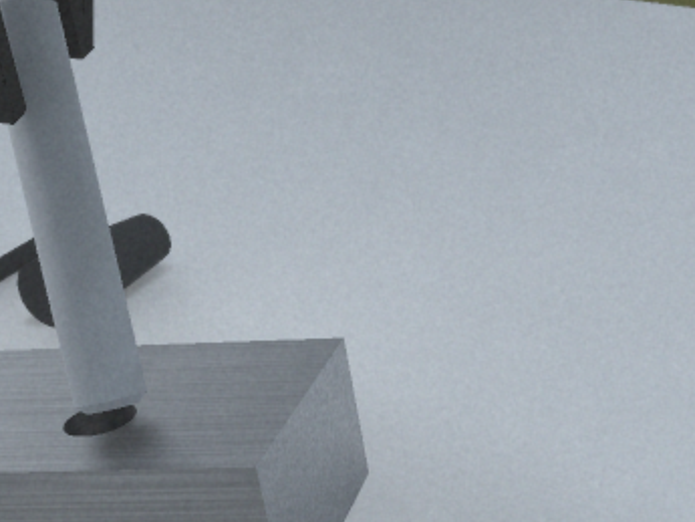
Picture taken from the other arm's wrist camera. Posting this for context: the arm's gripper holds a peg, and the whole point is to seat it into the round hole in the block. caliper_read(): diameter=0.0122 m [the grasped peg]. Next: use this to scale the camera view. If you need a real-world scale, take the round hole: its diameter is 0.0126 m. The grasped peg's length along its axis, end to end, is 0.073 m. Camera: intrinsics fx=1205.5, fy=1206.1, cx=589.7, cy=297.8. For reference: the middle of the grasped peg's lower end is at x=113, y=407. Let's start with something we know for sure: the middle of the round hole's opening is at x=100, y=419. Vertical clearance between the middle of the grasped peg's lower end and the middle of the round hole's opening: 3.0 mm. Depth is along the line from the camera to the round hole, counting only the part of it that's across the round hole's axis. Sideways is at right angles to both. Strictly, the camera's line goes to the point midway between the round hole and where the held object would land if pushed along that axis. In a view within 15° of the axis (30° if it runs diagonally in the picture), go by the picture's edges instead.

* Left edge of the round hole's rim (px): x=63, y=429
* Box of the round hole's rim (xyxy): [63, 402, 136, 436]
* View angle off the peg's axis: 86°
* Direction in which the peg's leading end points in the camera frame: [0.20, 0.98, 0.07]
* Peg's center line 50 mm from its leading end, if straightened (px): x=37, y=132
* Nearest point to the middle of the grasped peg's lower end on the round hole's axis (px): x=96, y=404
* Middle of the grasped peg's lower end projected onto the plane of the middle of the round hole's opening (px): x=117, y=422
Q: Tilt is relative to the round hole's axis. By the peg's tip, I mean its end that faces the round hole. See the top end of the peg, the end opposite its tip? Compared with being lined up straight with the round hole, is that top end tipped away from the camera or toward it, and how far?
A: Away from the camera, 20 degrees.
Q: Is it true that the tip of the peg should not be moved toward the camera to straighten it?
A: Yes
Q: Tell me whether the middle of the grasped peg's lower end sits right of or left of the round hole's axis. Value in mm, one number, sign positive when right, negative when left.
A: 3
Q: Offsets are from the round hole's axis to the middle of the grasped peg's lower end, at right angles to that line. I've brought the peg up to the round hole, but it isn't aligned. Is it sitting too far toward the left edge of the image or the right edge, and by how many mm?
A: The right edge, 3 mm
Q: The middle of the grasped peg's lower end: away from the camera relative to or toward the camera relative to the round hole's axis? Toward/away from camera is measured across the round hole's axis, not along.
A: Toward
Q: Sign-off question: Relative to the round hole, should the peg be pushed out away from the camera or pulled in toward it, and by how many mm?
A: Out away from the camera, 3 mm
